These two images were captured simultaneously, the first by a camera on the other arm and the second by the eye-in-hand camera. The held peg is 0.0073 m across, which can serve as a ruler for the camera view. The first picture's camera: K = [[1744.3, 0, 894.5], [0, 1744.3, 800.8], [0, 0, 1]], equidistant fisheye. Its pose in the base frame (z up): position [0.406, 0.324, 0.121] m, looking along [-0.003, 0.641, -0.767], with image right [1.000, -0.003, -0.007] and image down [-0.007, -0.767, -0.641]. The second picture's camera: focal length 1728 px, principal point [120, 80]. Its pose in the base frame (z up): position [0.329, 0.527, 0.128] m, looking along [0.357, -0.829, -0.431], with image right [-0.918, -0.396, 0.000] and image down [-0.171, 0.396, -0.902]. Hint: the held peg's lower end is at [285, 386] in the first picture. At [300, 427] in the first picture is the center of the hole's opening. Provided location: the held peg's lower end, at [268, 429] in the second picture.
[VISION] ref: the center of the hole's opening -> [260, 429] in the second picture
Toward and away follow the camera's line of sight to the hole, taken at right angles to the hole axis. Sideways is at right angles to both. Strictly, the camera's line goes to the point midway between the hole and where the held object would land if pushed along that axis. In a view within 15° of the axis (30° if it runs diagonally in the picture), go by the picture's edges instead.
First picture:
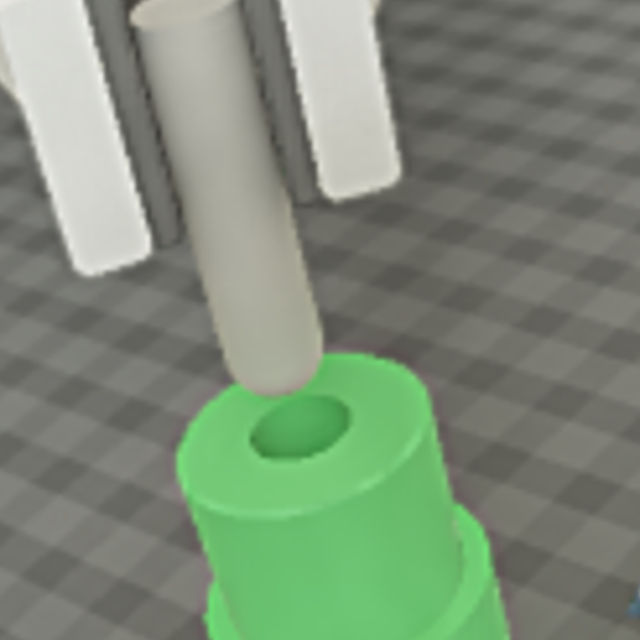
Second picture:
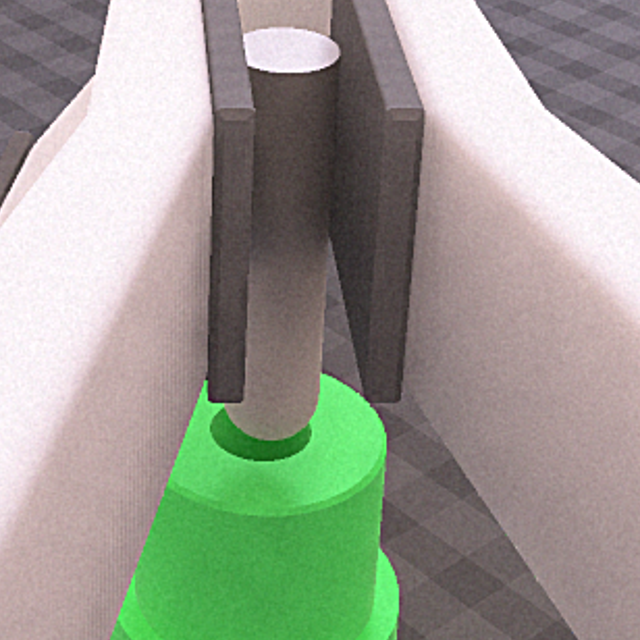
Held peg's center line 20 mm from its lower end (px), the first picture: [221, 154]
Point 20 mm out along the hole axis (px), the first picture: [237, 196]
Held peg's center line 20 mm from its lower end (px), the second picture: [278, 198]
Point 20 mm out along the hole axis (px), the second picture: [270, 204]
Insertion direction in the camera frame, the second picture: [0.00, 0.90, 0.43]
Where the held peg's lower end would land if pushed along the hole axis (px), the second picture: [267, 451]
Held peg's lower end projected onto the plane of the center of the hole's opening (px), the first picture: [291, 408]
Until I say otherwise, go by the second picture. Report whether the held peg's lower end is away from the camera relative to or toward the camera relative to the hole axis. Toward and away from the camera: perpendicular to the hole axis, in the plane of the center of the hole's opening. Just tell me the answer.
Toward
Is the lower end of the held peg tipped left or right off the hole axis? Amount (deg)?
0°
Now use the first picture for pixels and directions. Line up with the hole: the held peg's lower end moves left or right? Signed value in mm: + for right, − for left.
0.3
